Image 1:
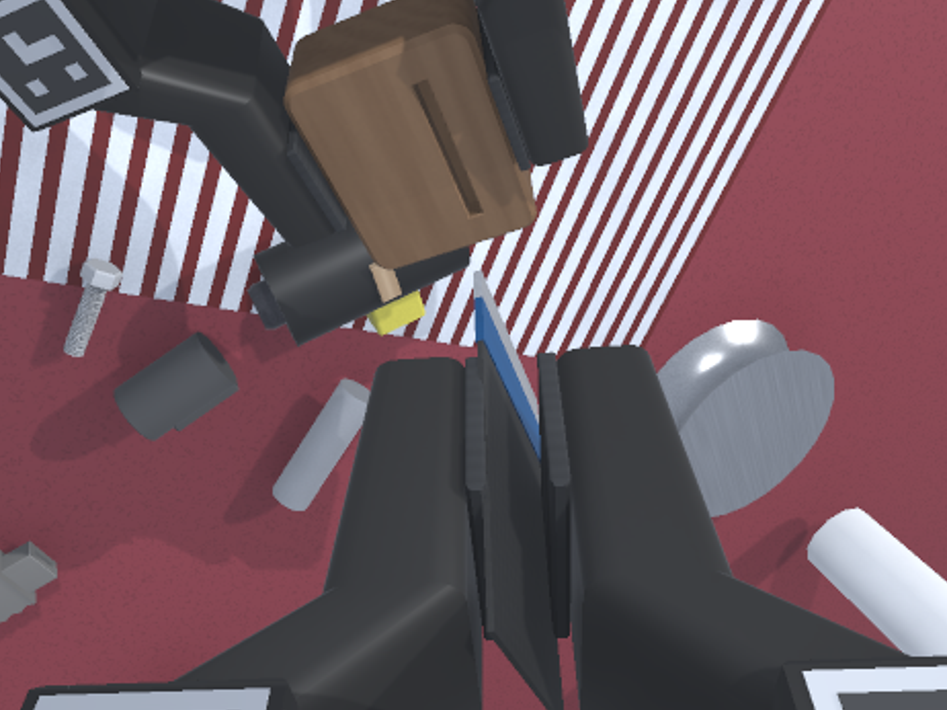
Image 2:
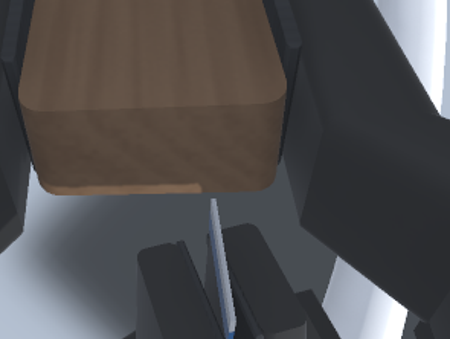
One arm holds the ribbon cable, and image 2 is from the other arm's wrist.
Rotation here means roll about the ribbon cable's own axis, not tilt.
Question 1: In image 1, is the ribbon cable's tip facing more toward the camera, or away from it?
away
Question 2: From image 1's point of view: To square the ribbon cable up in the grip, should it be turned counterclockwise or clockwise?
clockwise
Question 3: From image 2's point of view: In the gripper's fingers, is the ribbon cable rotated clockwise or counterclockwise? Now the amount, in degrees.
13.8° clockwise
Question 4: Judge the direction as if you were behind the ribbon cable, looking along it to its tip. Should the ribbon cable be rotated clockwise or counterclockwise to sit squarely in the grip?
clockwise
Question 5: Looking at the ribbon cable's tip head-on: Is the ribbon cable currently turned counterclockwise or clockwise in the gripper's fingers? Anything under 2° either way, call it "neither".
clockwise
